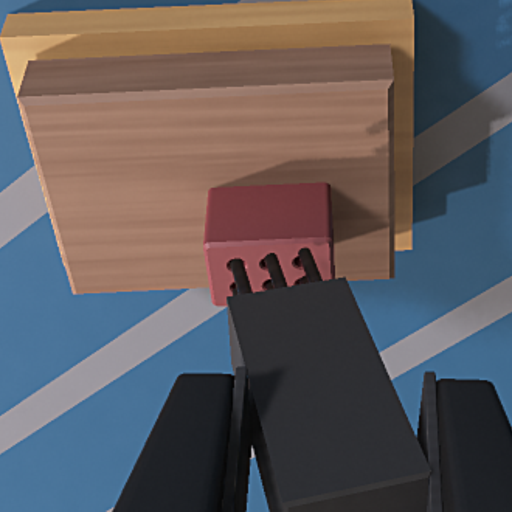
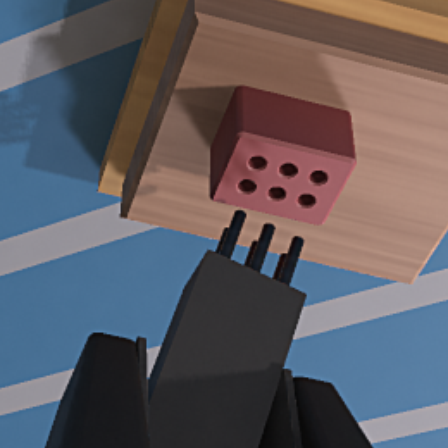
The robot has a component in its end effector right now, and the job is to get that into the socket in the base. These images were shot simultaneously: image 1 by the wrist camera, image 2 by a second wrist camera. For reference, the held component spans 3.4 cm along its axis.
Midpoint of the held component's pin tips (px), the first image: [271, 272]
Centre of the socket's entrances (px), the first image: [270, 275]
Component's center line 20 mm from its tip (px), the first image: [317, 405]
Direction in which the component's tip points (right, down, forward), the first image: [-0.26, -0.43, 0.86]
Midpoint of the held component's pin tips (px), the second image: [263, 235]
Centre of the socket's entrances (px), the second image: [281, 182]
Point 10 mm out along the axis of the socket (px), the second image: [285, 244]
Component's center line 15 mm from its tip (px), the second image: [225, 341]
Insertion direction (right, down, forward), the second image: [0.08, -0.75, 0.65]
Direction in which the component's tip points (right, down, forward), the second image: [0.35, -0.79, 0.50]
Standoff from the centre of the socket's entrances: 3.9 mm
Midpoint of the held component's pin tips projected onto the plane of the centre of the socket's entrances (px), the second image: [262, 212]
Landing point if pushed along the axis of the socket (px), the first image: [272, 244]
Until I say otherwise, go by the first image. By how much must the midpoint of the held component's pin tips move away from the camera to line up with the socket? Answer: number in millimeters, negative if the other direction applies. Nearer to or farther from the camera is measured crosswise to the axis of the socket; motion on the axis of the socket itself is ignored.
4.8
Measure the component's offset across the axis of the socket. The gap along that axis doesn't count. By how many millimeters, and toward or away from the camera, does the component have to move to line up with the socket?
4.8 mm away from the camera.
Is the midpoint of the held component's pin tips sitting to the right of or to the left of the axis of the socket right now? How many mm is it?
0.1 mm right
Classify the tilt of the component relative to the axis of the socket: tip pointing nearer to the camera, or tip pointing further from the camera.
Further
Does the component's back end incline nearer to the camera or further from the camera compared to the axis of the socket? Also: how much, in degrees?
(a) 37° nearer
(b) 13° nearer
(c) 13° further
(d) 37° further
b
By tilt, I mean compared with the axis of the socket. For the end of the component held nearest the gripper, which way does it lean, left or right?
right
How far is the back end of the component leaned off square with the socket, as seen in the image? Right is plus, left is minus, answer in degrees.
12°
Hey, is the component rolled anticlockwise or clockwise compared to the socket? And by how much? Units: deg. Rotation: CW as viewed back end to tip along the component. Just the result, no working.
3° clockwise
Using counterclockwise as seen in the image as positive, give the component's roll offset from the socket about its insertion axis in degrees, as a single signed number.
-3
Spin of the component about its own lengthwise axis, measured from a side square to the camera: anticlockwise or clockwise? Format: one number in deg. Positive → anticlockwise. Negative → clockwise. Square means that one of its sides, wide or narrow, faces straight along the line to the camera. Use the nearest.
-13
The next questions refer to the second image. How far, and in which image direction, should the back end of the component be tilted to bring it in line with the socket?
17° to the right
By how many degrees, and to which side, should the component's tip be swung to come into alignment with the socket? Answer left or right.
17 degrees, left
